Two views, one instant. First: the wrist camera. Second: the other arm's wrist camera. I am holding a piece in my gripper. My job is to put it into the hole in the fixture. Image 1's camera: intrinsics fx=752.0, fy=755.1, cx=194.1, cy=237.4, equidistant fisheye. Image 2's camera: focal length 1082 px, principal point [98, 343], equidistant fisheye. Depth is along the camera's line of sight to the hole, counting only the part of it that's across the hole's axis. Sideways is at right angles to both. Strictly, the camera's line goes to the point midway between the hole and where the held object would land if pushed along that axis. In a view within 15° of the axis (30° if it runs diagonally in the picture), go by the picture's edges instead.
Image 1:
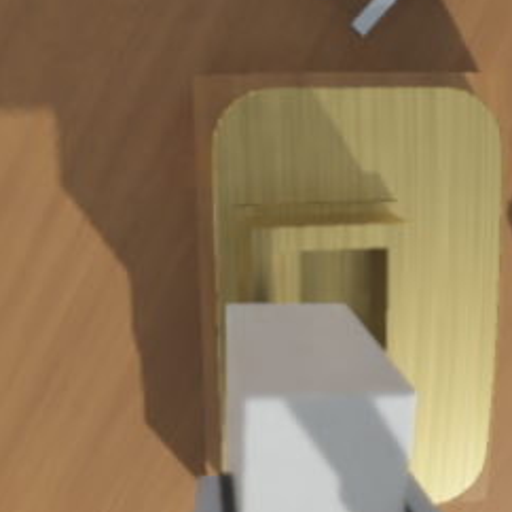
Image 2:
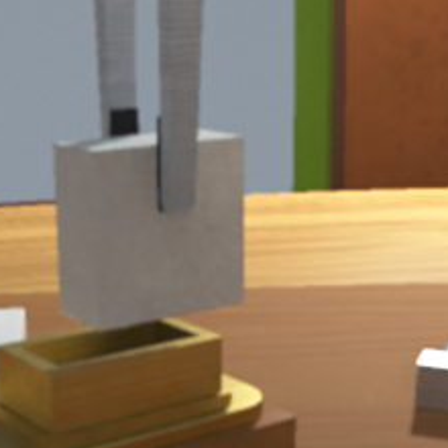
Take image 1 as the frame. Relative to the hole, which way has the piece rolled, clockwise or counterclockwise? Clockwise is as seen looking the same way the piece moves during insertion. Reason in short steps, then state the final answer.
Across its leading end, its midline runs from [227, 426] to [335, 424]
Matched to the hole, that would run from [227, 428] to [335, 422]
So it's rolled about 2° clockwise
So: Clockwise
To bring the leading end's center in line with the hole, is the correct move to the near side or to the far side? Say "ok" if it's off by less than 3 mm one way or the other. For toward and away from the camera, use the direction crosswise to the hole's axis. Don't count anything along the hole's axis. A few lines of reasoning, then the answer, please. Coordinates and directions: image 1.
Image 1: leading end at [282, 425], hole at [332, 368]
Image 2: leading end at [153, 308], hole at [110, 340]
Let g be the gap along the axis, d the offset away from image 1's camera, and s the offset to the right in image 1
s ≈ -12.2 mm
In image 1 it looks 4.7 mm out along the axis: 0.37 g + 0.92 d + 0.11 s = 4.7
In image 2 it looks 8.2 mm out along the axis: 0.95 g + 0.24 d + 0.18 s = 8.2
Solving: g = 10.3 mm, d = 2.4 mm
So: ok
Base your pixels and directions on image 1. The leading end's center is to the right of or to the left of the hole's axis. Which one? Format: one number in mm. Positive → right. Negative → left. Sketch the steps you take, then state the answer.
Leading end at [282, 425], hole at [332, 368]
Gap along the axis ≈ 10.3 mm
Pushed straight in, it lands at [276, 403]
Its miss has a component of 65.8 px left
Scale that way ≈ 5.39 px/mm
Offset = 65.8 / 5.39 = 12.2 mm
So: -12.2
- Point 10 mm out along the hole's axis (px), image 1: [342, 387]
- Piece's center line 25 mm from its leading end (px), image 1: [300, 492]
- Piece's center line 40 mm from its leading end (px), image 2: [150, 154]
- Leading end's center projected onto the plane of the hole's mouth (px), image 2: [153, 346]
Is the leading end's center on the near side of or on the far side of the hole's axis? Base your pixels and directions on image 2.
Near side
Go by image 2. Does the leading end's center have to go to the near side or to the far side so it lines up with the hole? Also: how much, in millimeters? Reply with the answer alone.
Far side, 5.1 mm
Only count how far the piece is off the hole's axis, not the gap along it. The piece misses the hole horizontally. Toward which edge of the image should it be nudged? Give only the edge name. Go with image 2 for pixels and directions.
left
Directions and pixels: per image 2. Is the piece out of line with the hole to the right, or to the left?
right
